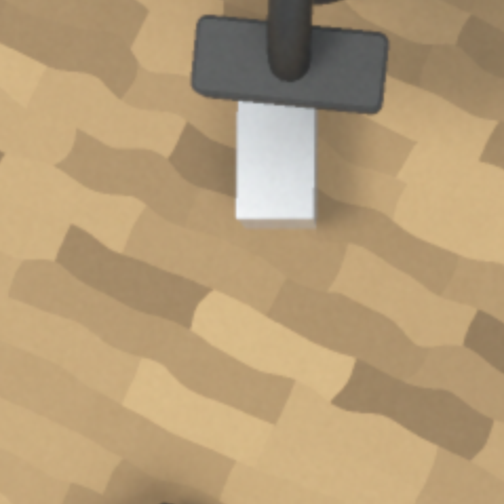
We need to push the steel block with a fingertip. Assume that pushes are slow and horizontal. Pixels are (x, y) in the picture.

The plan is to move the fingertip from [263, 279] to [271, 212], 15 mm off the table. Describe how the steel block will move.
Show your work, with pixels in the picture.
In the picture, it goes mostly up.
The center of mass is at [279, 139].
The push's line passes through the center of mass.
Pushing up, through the center of mass, slides it with almost no turn.
Answer: It slides along with almost no turn.
